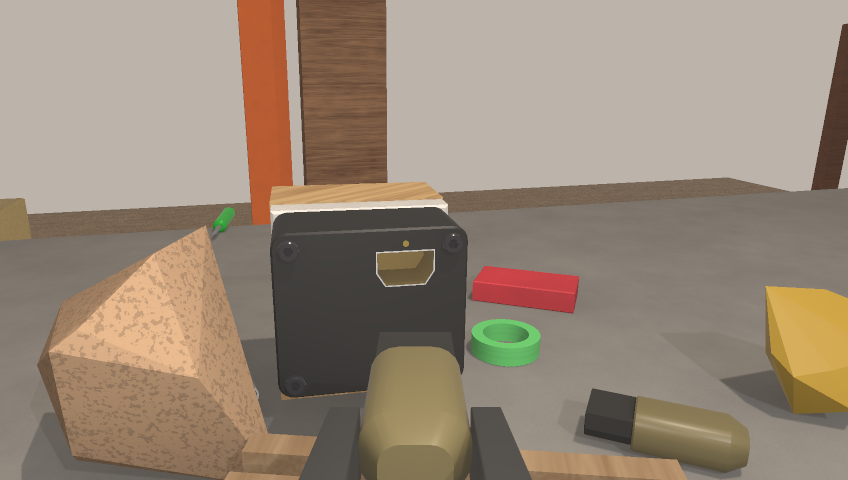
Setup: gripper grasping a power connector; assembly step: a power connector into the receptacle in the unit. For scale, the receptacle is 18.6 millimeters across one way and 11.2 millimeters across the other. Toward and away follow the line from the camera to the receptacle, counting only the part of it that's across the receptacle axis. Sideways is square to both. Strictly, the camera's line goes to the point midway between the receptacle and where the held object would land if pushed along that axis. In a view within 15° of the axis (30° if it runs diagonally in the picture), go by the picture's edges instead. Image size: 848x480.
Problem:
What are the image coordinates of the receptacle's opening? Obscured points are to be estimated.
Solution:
[405, 268]

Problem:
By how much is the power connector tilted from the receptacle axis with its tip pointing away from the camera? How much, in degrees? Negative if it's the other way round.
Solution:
8

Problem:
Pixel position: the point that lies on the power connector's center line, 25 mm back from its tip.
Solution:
[415, 397]

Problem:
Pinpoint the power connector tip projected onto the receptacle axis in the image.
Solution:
[438, 325]

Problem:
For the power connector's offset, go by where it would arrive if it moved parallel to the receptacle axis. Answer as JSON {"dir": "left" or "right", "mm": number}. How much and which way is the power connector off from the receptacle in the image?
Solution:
{"dir": "left", "mm": 8}

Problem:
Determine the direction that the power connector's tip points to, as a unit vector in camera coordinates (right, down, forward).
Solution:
[0.00, -0.21, 0.98]

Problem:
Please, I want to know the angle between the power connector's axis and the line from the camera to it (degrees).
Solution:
23

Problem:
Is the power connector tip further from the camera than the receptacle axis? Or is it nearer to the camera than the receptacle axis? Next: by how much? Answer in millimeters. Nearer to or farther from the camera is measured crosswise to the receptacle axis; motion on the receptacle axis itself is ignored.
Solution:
4 mm further

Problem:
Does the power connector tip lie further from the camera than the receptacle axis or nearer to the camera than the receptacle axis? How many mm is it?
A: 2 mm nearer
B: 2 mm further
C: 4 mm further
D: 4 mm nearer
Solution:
C

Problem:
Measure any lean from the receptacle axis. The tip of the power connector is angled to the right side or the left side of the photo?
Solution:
It is angled to the right side.

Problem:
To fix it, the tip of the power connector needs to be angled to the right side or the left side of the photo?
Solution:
It needs to be angled to the left side.
